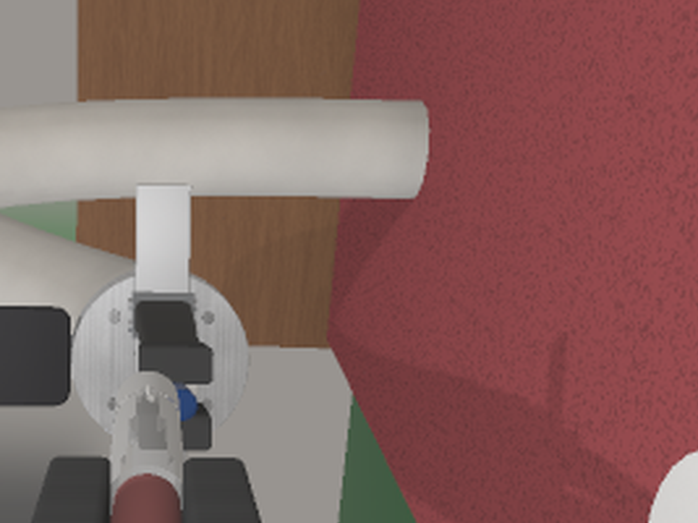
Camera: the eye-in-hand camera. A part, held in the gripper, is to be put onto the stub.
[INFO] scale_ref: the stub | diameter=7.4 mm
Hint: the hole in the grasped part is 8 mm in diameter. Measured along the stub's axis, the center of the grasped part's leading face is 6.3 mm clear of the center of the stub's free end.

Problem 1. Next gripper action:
Tilt the part's rear end 10° up in the image, pivoting on its leading end. Shift the part 8.0 mm right and 1.6 mm down in the image. Then slide it straight on.
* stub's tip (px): [182, 405]
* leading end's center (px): [147, 400]
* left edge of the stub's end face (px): [168, 405]
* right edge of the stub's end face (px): [195, 405]
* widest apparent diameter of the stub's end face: 27 px
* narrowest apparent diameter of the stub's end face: 27 px
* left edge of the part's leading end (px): [116, 400]
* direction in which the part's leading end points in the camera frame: [0.01, -0.24, 0.97]
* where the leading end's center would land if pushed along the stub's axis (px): [147, 398]
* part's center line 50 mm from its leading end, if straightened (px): [152, 426]
